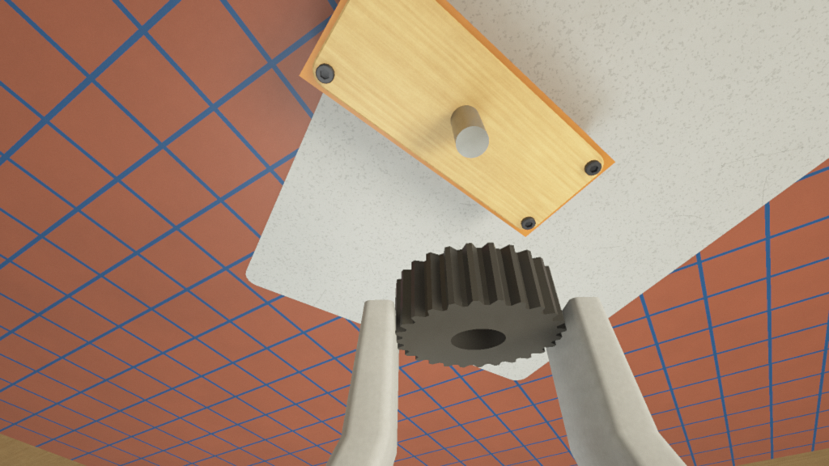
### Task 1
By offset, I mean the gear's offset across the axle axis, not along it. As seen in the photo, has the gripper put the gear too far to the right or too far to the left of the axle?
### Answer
It has put it too far to the left.
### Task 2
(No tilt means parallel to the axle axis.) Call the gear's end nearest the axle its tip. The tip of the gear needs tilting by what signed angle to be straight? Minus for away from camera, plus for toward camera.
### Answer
-15°
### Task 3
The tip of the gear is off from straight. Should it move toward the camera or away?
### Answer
away
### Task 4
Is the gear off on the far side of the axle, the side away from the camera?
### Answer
Yes
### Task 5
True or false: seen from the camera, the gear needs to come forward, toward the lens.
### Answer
True
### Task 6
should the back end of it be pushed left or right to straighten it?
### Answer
right
